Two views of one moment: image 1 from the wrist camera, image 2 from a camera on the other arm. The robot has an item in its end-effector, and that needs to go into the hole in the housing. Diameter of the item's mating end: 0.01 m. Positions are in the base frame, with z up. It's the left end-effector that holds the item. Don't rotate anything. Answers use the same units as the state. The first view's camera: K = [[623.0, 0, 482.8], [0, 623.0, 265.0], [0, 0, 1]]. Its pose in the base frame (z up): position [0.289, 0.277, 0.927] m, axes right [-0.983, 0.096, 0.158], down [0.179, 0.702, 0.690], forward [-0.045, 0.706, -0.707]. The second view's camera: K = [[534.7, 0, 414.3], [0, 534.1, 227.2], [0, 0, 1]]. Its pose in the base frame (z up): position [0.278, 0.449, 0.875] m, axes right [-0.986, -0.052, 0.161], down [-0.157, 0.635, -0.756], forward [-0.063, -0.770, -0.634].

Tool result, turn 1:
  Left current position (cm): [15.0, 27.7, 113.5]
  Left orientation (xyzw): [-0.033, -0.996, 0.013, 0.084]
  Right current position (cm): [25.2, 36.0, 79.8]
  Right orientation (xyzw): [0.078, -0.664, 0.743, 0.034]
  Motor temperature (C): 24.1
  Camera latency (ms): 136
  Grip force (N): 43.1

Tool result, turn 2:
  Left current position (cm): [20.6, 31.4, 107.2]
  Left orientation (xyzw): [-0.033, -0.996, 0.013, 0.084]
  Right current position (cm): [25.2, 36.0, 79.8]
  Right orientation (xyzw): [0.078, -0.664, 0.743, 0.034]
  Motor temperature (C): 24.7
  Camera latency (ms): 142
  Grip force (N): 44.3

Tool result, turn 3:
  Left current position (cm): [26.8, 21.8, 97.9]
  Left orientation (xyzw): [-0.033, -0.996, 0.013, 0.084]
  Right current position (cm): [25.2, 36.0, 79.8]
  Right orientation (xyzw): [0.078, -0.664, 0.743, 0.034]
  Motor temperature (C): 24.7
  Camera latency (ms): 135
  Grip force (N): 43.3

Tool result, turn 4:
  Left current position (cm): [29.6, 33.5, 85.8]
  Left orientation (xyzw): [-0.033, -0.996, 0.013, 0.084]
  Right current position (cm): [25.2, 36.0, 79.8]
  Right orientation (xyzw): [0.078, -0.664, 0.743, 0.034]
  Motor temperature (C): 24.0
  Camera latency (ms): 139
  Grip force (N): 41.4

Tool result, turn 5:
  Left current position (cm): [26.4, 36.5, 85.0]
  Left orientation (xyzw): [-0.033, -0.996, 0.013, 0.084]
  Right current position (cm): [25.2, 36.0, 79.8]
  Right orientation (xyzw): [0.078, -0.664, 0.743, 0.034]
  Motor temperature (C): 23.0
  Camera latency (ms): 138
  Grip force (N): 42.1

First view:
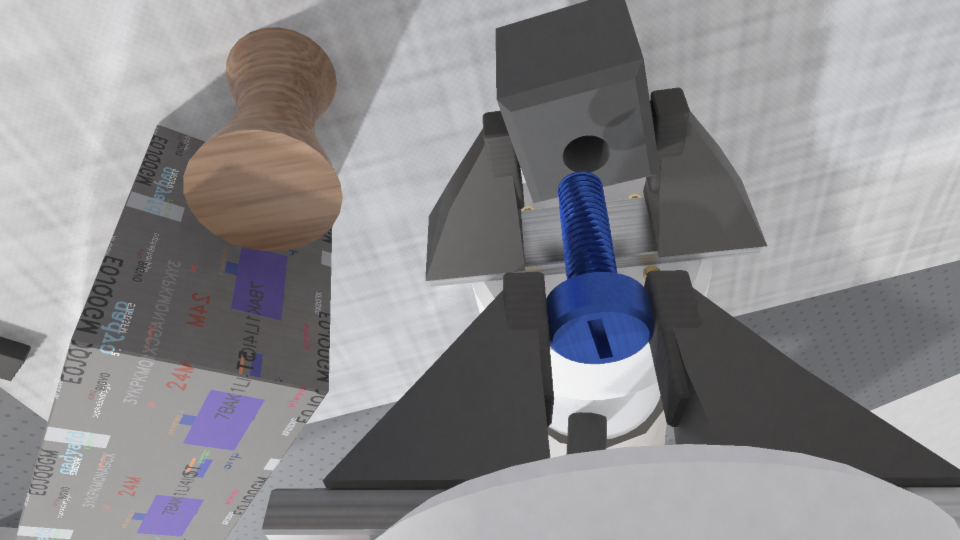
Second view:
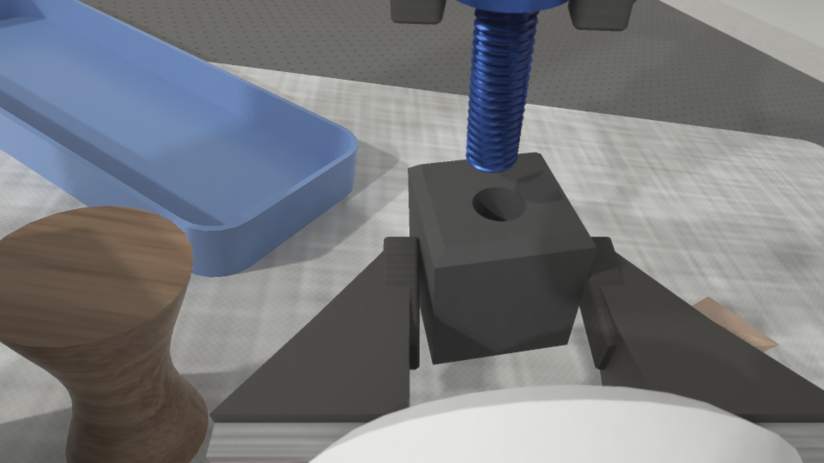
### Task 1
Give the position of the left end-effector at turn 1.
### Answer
[15.0, 27.7, 113.5]
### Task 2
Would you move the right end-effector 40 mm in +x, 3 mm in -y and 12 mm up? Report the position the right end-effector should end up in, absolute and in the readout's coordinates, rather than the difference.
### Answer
[29.2, 35.7, 81.0]
